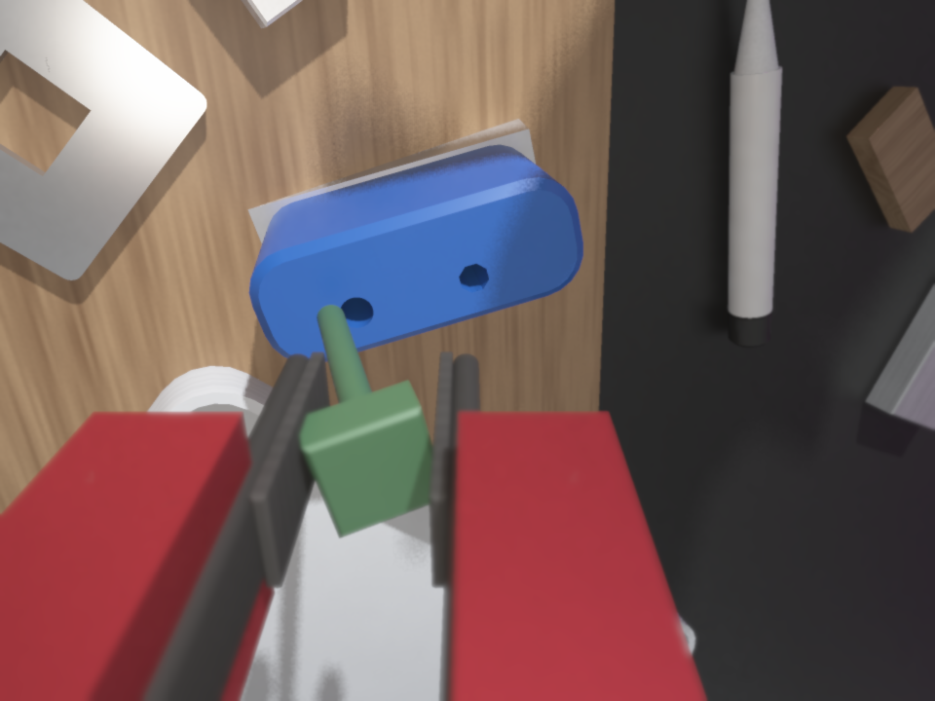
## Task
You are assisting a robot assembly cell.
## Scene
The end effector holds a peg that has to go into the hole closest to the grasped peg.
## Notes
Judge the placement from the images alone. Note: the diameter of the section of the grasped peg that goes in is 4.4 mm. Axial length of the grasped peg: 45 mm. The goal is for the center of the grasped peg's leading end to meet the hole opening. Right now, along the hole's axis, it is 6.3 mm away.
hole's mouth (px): (356, 312)
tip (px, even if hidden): (330, 316)
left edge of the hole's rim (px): (339, 312)
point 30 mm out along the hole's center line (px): (361, 400)
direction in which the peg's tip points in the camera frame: [-0.29, -0.42, 0.86]
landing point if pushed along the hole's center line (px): (330, 301)
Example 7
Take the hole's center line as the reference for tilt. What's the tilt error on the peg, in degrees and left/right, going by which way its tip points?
7° left
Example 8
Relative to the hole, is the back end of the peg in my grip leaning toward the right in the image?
Yes
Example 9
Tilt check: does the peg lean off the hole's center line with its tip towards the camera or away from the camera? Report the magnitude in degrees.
1 degree away
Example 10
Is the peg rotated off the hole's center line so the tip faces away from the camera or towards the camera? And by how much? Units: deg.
1 degree away
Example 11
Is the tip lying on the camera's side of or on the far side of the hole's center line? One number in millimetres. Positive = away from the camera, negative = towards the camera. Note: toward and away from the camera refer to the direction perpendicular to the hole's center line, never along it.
-2
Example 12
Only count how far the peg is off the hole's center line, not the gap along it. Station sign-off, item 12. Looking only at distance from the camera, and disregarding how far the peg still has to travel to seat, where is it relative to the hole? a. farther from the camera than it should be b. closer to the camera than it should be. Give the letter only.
b
